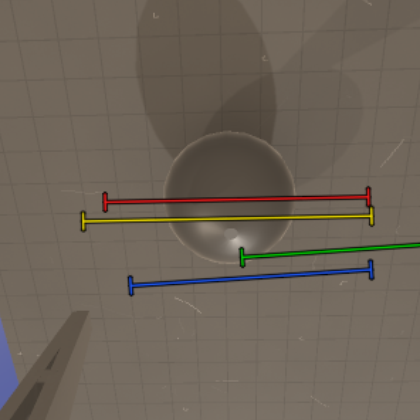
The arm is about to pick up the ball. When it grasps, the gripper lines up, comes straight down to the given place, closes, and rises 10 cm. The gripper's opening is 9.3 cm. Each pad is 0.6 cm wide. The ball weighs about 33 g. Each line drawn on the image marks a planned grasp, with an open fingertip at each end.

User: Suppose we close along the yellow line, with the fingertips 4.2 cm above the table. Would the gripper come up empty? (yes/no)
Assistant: yes
